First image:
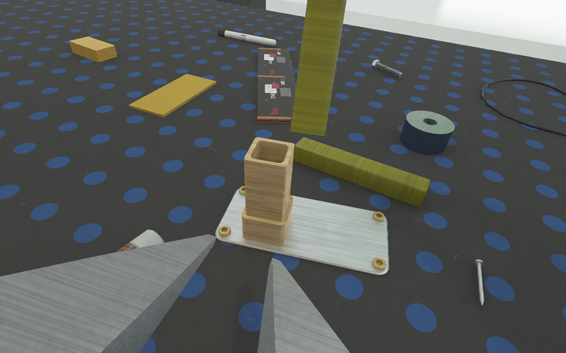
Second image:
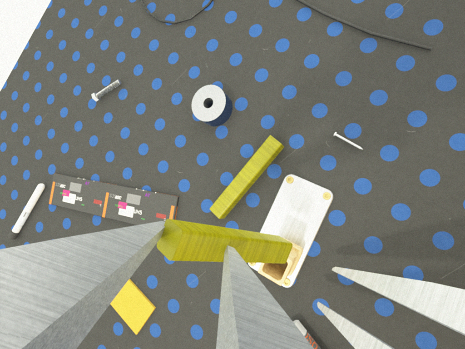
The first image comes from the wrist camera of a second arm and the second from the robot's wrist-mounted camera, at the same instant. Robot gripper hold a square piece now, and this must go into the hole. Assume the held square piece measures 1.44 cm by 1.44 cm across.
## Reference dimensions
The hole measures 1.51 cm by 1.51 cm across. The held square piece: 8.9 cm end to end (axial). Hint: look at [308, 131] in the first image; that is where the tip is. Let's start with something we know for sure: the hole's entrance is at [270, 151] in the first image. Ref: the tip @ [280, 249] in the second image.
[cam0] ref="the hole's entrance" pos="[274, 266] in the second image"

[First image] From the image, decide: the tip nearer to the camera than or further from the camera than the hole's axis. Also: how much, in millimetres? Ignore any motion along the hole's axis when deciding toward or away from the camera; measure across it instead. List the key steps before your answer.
The first image: tip at [308, 131], hole at [270, 151]
The second image: tip at [280, 249], hole at [274, 266]
Let g be the gap along the axis, d the offset away from the first image's camera, and s the offset to the right in the first image
s ≈ 16.0 mm
In the first image it looks 8.8 mm out along the axis: 0.82 g + 0.57 d - 0.04 s = 8.8
In the second image it looks -4.8 mm across the axis (right is positive): -0.89 d - 0.45 s = -4.8
Solving: g = 13.4 mm, d = -2.7 mm
So: Nearer, 2.7 mm

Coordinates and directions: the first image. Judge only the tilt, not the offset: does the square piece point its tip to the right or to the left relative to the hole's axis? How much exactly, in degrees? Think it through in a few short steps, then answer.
Tip at [308, 131]
30 mm back along its center line: [319, 57]
If it were straight, that would be at [316, 61]
The difference has a component of 4.2 px to the right
At about 2.61 px/mm, that's 4.2 / 2.61 = 1.6 mm
Its tail end leans asin(1.6 / 30) = 3° that way, so its tip points to the left
So: Left, 3°

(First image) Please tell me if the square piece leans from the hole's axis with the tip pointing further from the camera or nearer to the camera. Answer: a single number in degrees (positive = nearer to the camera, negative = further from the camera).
24

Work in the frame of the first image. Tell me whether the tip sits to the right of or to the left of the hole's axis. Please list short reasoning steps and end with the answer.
Tip at [308, 131], hole at [270, 151]
Gap along the axis ≈ 13.3 mm
Pushed straight in, it lands at [305, 157]
Its miss has a component of 35.3 px to the right
Scale that way ≈ 2.2 px/mm
Offset = 35.3 / 2.2 = 16.0 mm
So: Right
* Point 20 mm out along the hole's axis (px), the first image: [271, 111]
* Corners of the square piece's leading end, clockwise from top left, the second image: [276, 234], [293, 244], [285, 264], [268, 253]
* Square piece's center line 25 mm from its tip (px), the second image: [257, 247]
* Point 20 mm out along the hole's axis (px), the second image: [268, 273]
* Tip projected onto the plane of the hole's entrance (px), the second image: [284, 246]
